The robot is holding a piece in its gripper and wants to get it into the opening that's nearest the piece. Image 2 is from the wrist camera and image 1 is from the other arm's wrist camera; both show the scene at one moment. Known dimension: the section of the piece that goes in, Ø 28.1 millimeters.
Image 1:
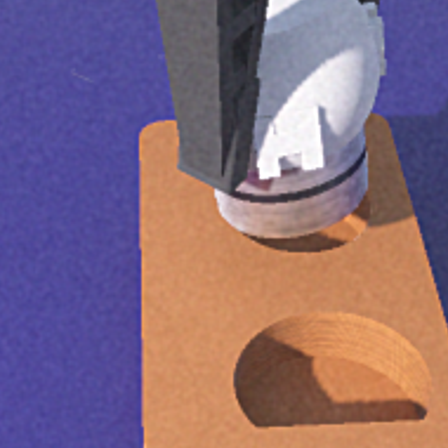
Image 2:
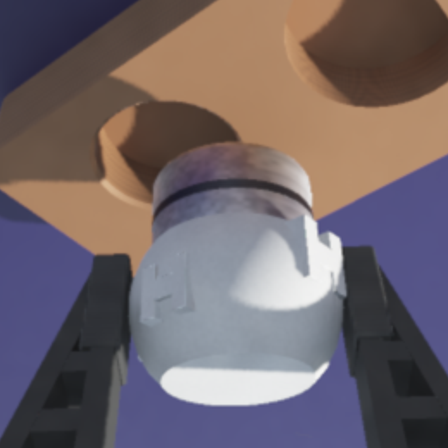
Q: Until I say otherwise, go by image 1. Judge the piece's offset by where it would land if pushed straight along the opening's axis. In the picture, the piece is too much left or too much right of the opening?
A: Too much left
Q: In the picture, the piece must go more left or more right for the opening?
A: More right
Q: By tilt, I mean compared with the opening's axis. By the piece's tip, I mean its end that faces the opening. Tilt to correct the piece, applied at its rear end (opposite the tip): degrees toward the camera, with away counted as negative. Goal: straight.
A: 5°
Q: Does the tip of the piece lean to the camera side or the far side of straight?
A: It leans to the camera side, by 5°.
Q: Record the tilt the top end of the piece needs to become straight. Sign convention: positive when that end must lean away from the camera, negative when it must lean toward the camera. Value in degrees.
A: -5°
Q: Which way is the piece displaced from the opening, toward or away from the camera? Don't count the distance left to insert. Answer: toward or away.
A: toward
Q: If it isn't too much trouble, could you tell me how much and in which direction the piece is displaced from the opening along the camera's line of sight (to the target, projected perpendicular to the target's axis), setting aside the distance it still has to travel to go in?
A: 13.0 mm toward the camera
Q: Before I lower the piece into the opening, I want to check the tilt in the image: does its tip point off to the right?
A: Yes
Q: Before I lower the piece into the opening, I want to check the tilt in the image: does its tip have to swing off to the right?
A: No
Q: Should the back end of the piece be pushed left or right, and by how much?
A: Right, 11°
